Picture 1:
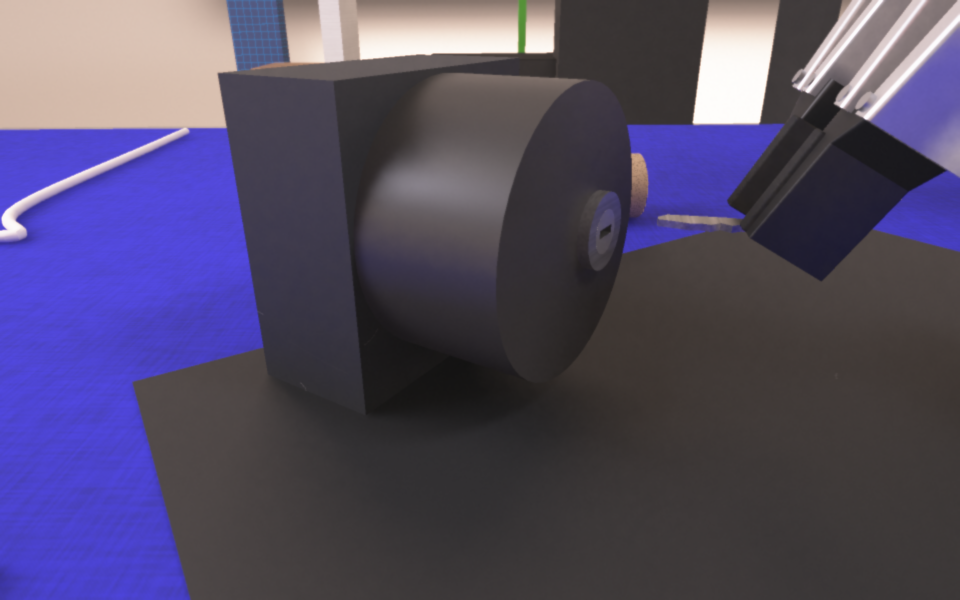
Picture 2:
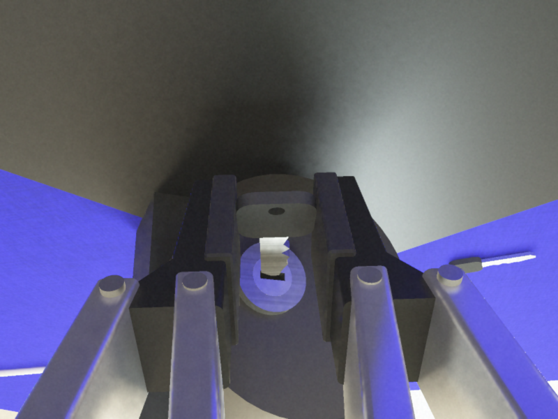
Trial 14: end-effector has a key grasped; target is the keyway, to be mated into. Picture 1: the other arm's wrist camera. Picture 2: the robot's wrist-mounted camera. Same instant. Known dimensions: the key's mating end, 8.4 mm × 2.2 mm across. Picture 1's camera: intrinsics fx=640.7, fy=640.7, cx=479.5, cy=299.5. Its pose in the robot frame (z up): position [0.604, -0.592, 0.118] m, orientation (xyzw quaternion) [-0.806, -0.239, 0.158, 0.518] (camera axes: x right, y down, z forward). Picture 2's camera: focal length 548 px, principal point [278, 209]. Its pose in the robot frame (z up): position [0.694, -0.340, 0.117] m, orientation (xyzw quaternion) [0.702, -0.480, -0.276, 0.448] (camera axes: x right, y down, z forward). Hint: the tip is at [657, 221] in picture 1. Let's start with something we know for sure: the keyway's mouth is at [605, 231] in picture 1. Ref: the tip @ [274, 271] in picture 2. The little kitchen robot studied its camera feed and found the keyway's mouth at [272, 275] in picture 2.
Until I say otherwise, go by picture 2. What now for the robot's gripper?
Swing the key's back end 22° right, pivoting on its tip. Shift the key 5 mm right and 5 mm up in the image. Then guide it straight in.
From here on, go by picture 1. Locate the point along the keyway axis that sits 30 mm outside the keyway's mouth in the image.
[701, 248]
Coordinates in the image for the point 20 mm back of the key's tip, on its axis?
[725, 225]
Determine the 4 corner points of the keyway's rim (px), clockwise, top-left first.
[599, 231], [611, 223], [610, 232], [599, 240]
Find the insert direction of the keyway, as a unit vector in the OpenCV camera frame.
[-0.84, -0.22, 0.50]
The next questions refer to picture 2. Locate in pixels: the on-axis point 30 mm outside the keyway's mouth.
[310, 242]
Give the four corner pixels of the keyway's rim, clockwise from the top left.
[260, 270], [284, 273], [285, 281], [260, 278]
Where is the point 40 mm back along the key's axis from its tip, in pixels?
[276, 215]
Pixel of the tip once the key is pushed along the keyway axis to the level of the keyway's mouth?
[258, 286]
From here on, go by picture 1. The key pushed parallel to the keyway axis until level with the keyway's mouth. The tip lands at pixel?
[613, 214]
